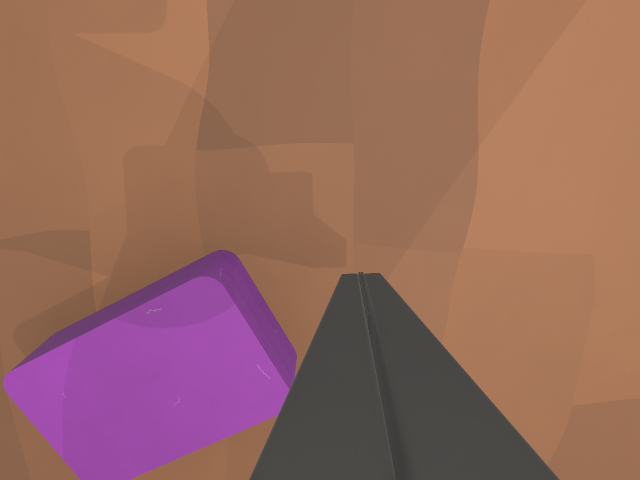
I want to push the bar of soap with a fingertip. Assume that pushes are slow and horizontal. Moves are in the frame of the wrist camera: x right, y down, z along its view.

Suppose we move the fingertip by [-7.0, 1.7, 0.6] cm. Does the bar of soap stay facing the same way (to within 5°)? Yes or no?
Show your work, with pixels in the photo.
The push goes from [360, 287] to [163, 332].
In the photo, it goes mostly left.
The center of mass is at [161, 370]. Projected to the push's height, it's at [152, 385].
The push's line passes above the center of mass.
Pushing left, above the center of mass, turns it counterclockwise.
Answer: No

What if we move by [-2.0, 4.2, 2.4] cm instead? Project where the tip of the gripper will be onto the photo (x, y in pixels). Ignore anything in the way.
[305, 386]

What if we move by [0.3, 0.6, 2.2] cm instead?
[362, 297]

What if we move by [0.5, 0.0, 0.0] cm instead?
[376, 287]

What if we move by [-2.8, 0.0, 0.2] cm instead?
[277, 286]

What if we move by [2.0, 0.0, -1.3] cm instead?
[428, 291]

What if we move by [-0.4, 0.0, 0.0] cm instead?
[347, 287]
